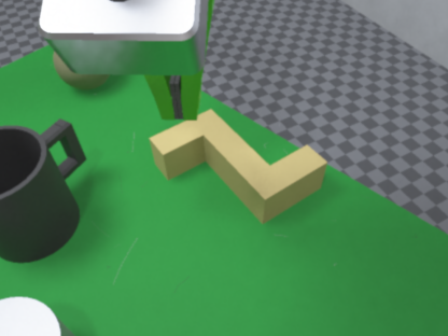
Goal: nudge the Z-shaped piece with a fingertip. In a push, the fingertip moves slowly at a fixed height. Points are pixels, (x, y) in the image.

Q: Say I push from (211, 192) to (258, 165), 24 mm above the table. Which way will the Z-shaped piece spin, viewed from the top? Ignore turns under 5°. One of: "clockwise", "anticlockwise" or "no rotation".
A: anticlockwise
